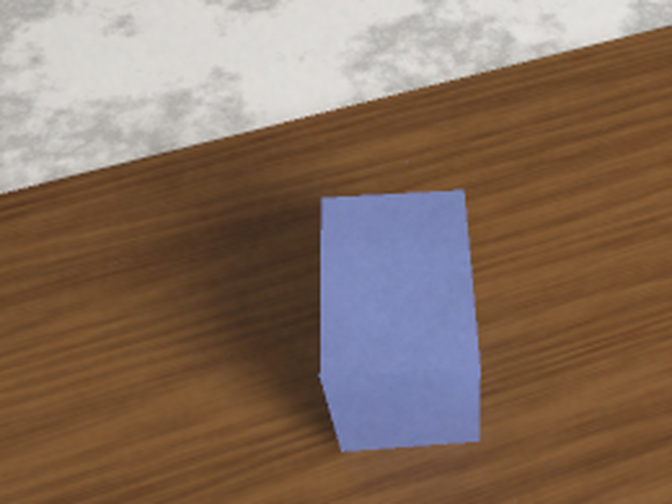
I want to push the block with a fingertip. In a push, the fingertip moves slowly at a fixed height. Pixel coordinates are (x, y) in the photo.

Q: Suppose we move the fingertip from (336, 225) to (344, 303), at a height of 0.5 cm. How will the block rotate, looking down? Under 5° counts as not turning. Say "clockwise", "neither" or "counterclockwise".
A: counterclockwise
